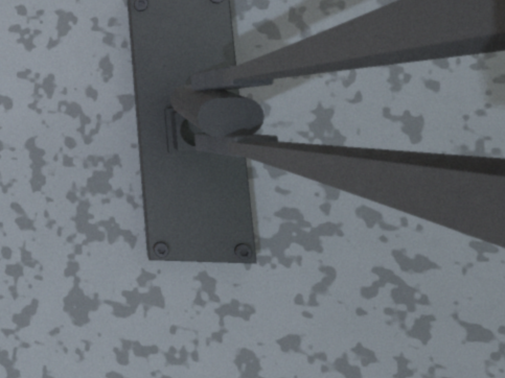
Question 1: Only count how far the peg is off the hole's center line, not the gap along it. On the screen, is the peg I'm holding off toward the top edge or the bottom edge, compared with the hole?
top
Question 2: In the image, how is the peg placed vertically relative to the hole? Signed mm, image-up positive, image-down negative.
+13.2 mm
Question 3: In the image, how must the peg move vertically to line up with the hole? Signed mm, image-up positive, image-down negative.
-13.2 mm
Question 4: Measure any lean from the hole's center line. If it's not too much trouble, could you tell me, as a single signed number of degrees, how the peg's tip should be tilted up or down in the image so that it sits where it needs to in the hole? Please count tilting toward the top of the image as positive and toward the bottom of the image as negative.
-10°
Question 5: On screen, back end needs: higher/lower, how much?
Higher, 10°
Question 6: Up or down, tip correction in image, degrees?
Down 10°
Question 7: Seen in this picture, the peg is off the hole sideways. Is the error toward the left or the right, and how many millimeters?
Toward the left, 3.9 mm
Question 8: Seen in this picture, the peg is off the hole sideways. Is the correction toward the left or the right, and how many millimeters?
Toward the right, 3.9 mm
